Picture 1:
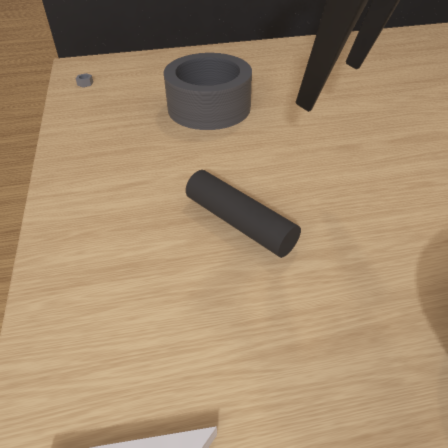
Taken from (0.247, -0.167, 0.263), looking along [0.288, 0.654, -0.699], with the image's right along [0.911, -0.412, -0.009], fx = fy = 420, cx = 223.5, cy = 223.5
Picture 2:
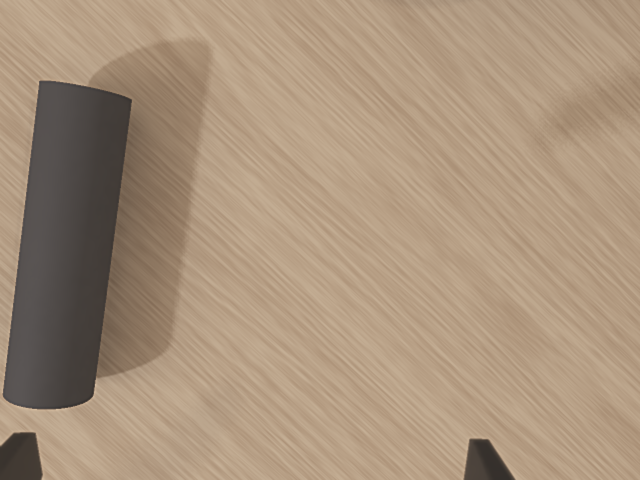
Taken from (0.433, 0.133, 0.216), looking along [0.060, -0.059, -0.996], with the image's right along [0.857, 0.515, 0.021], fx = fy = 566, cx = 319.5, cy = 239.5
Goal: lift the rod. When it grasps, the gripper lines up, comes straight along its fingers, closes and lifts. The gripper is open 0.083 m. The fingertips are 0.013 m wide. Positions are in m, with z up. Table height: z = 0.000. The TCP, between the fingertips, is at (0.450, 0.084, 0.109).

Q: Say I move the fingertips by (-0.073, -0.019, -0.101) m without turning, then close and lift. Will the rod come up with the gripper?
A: Yes
